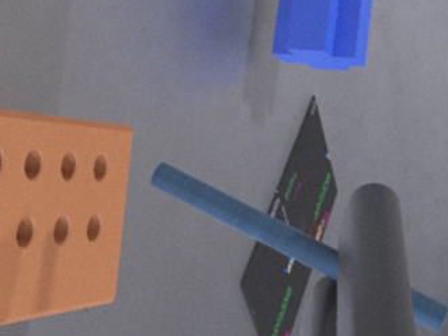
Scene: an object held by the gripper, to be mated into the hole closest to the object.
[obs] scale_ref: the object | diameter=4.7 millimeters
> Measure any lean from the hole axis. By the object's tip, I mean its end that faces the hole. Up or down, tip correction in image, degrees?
Down 21°
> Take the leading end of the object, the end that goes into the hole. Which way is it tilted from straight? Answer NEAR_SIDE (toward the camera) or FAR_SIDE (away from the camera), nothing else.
NEAR_SIDE
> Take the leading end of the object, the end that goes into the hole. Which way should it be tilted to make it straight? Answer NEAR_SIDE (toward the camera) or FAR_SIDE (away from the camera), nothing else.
FAR_SIDE
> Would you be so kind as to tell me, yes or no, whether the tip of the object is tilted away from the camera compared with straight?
No
